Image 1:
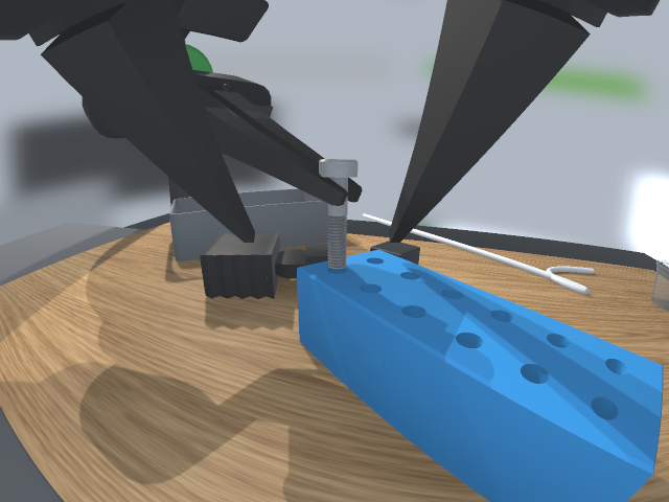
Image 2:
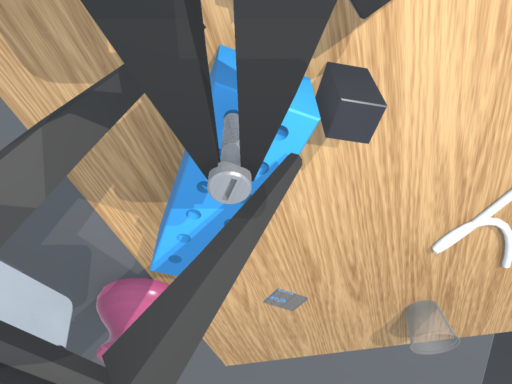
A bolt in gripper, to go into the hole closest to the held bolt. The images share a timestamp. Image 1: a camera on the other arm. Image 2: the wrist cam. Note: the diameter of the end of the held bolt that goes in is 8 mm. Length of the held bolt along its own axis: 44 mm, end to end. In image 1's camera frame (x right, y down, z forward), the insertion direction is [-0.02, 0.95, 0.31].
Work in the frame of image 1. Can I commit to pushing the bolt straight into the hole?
Yes. It's lined up and straight, so guide it straight in.
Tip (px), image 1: (337, 266)
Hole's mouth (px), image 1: (337, 270)
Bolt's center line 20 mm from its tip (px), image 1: (337, 219)
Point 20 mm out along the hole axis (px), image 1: (337, 223)
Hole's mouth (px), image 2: (233, 118)
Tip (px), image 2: (232, 120)
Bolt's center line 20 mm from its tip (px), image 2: (231, 148)
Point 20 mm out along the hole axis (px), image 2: (231, 145)
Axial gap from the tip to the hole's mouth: 1.9 mm
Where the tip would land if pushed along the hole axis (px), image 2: (233, 118)
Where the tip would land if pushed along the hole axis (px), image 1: (336, 270)
